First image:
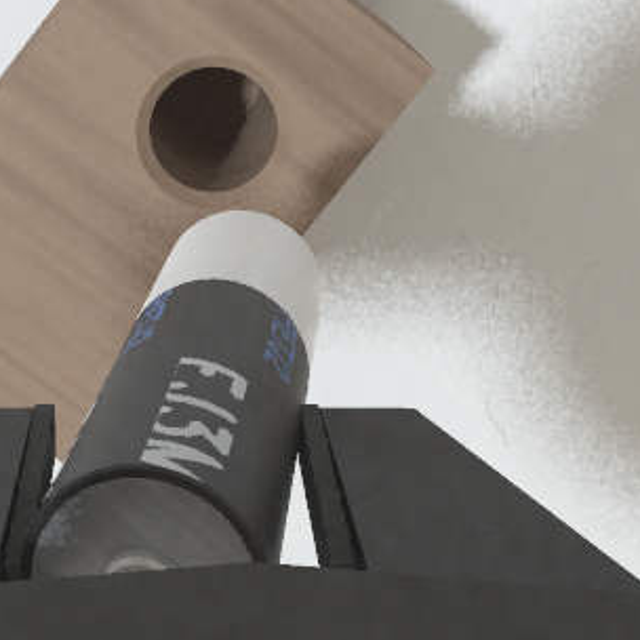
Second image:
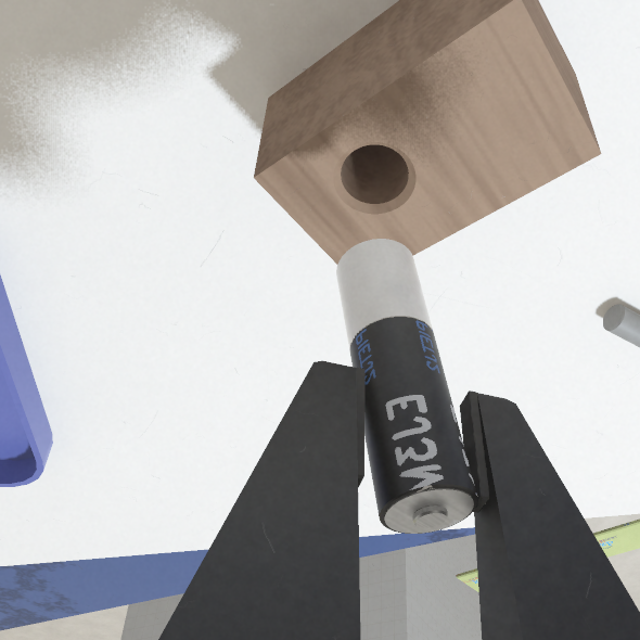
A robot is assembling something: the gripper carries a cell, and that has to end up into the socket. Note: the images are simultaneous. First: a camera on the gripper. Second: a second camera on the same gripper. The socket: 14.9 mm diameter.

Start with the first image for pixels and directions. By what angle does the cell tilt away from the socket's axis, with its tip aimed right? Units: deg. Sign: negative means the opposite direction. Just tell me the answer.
10
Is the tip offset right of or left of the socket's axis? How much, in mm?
Right, 1 mm
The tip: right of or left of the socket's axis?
Right
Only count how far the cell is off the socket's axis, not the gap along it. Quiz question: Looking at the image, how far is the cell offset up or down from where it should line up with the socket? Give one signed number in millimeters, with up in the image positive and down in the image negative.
-6 mm
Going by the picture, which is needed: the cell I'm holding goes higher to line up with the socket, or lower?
higher
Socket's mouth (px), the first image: (214,133)
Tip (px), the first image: (243,286)
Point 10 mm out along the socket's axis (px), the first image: (217,154)
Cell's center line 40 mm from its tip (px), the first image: (172,501)
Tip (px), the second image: (375,268)
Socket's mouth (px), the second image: (374,179)
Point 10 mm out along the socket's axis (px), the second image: (374,208)
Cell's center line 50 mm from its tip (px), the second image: (429,512)
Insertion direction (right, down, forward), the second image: [0.01, -0.79, 0.61]
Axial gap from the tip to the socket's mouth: 36 mm
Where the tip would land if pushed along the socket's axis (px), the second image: (376,155)
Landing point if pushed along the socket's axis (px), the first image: (225,181)
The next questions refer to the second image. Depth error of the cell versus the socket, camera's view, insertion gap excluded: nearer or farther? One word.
nearer
